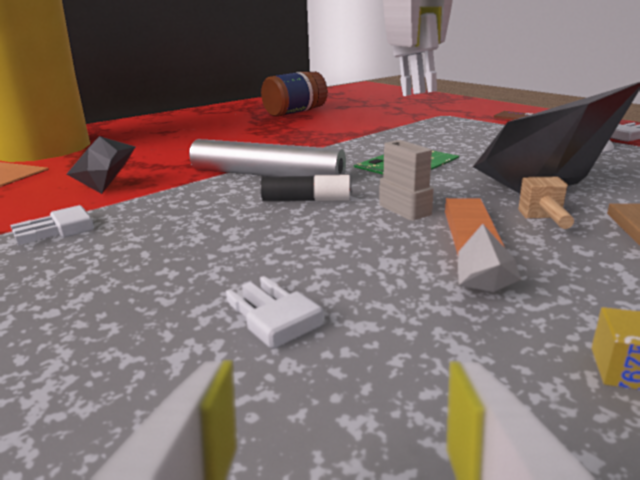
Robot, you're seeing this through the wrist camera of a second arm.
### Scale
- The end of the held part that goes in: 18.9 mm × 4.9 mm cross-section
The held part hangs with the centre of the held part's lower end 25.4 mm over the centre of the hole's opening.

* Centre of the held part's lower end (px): (419, 93)
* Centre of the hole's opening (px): (407, 146)
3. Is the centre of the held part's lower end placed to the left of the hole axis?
No
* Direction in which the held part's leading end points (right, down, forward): [0.15, 0.96, 0.25]
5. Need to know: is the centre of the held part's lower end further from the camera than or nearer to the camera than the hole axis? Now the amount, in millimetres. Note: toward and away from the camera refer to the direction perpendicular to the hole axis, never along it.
4.7 mm further
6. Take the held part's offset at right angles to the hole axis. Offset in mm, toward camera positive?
-4.7 mm
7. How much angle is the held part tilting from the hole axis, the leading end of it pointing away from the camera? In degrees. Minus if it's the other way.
-10
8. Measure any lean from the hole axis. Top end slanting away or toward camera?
away
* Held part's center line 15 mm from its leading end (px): (416, 61)
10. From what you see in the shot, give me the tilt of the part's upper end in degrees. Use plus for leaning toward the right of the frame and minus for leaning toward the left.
-8°
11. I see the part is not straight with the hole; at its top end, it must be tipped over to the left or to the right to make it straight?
It must be tipped to the right.
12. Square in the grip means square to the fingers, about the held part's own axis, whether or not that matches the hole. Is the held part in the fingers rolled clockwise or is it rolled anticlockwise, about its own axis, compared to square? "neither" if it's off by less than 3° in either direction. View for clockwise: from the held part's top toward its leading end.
Anticlockwise
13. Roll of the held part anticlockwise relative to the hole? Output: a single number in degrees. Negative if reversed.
12
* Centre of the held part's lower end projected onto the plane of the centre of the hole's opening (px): (417, 144)
